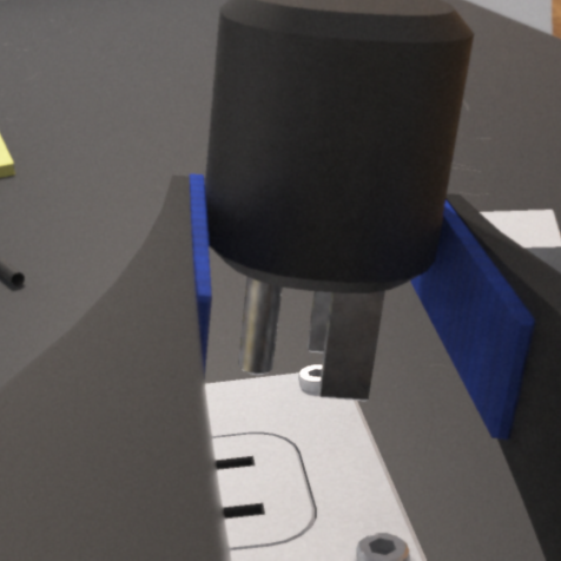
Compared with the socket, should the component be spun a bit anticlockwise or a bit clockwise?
anticlockwise

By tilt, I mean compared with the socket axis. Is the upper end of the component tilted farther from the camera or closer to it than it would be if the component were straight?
closer

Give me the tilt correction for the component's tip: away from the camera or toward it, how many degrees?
Toward the camera, 2°

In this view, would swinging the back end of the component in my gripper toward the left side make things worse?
No

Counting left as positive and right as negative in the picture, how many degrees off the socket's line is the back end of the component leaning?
-11°

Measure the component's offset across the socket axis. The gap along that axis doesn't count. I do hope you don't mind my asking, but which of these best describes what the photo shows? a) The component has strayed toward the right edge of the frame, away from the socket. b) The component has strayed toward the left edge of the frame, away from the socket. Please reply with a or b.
a

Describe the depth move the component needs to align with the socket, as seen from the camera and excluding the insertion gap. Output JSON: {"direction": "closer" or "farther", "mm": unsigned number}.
{"direction": "farther", "mm": 4}

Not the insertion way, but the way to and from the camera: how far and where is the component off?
4 mm too close to the camera
